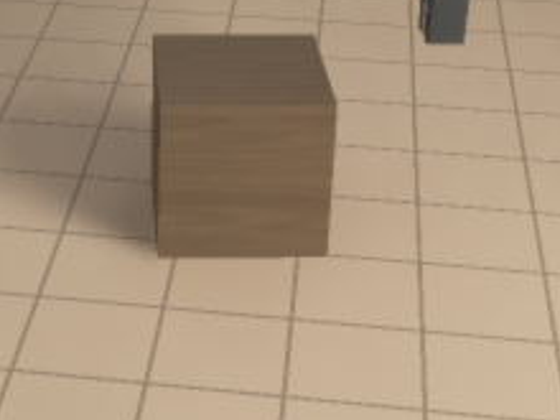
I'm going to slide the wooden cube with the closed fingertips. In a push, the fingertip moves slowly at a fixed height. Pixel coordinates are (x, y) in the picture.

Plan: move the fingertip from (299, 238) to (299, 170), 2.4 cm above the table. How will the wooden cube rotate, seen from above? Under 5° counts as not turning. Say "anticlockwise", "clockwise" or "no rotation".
anticlockwise
